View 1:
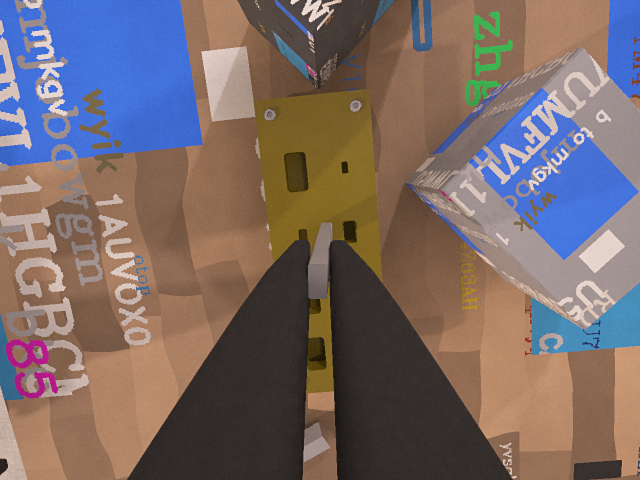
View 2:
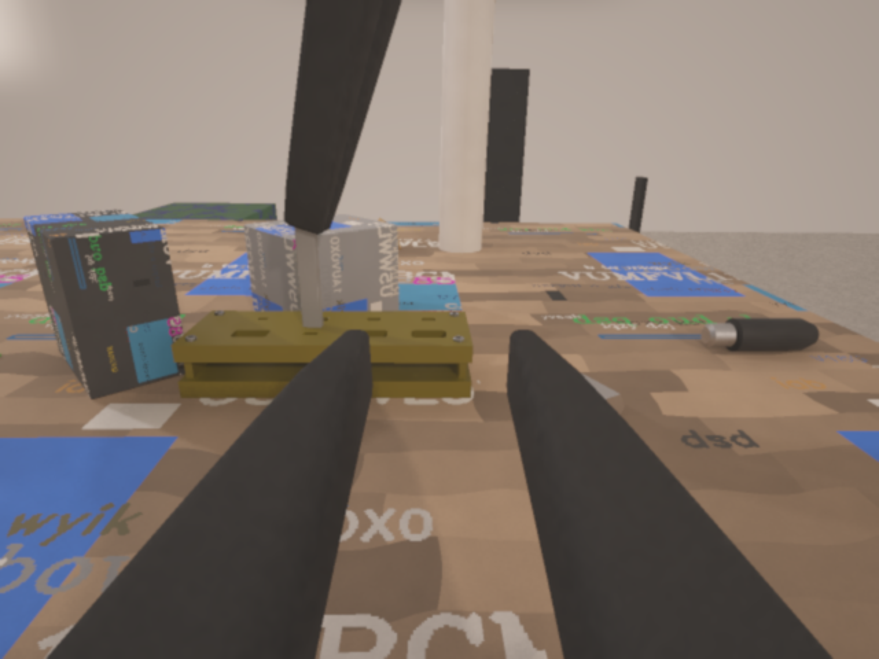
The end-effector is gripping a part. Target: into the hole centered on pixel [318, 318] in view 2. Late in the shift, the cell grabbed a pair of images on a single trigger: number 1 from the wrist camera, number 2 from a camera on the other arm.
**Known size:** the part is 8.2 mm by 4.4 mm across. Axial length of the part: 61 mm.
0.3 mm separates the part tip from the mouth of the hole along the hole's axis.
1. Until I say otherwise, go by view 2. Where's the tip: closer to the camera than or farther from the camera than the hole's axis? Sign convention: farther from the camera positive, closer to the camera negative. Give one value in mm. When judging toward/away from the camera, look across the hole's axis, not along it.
-8.7
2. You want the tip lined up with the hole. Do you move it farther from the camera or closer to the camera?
Farther
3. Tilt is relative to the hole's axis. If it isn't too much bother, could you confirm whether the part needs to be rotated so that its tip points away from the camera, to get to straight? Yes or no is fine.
No
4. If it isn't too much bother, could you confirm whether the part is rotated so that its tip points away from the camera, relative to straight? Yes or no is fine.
Yes
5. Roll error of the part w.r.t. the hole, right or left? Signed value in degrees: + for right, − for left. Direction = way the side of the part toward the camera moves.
-5
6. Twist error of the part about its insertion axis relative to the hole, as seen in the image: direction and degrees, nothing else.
clockwise 5°
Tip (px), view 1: x=326, y=233
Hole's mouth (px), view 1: x=350, y=232
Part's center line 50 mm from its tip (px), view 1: x=320, y=268
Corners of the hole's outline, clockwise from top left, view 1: x=343, y=221, x=355, y=220, x=357, y=242, x=344, y=243
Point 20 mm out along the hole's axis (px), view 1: x=353, y=242
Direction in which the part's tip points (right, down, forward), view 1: [0.05, -0.20, 0.98]
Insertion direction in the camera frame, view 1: [0.02, -0.19, 0.98]
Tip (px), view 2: x=313, y=325
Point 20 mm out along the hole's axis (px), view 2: x=315, y=275
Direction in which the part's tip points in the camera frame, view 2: [-0.02, 0.92, 0.39]
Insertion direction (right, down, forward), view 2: [-0.01, 0.93, 0.35]
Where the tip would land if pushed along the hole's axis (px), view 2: x=313, y=325
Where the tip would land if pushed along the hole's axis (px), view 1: x=326, y=232
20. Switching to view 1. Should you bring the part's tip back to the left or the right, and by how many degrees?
The left, 2°
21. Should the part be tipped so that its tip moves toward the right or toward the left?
Its tip should move toward the left.
